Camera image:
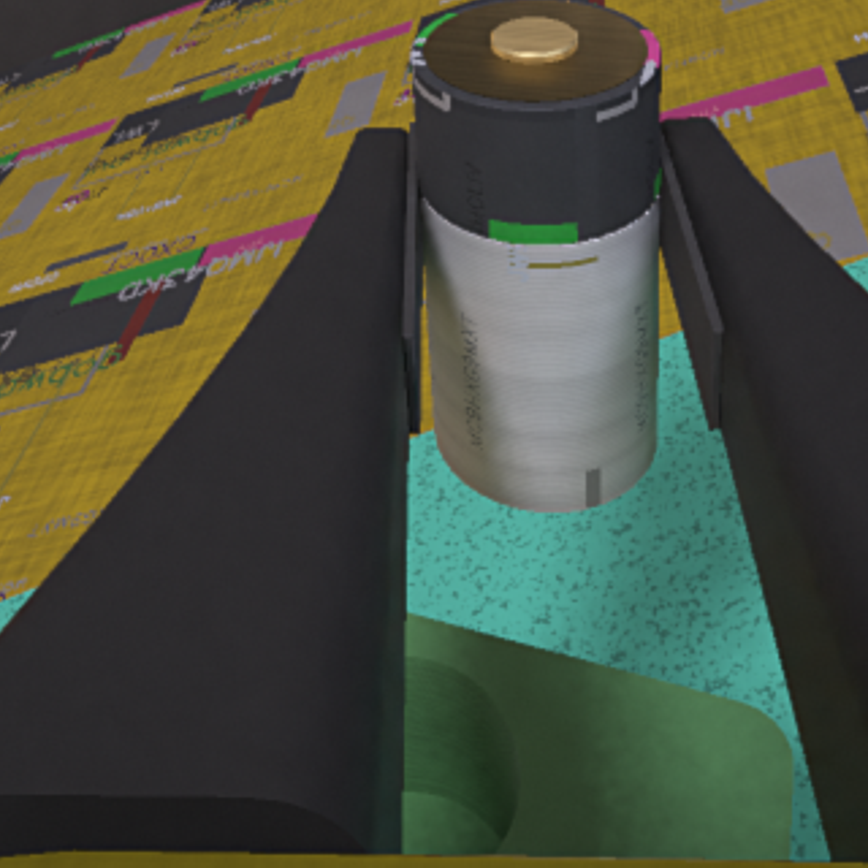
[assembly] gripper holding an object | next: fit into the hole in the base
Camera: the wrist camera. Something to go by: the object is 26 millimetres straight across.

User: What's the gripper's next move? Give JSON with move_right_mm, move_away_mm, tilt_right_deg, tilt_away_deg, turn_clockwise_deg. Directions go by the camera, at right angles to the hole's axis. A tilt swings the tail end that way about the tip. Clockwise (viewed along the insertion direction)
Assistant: {"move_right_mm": -19.5, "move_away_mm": -16.2, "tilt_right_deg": 0, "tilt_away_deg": -1, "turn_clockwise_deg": 0}
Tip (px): (544, 428)
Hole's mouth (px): (397, 768)
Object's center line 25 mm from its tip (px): (539, 248)
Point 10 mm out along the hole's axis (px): (391, 707)
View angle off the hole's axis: 34.7 degrees
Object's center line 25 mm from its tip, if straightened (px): (539, 251)
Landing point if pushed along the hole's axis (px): (550, 639)
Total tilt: 1.4 degrees
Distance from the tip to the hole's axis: 25.3 mm
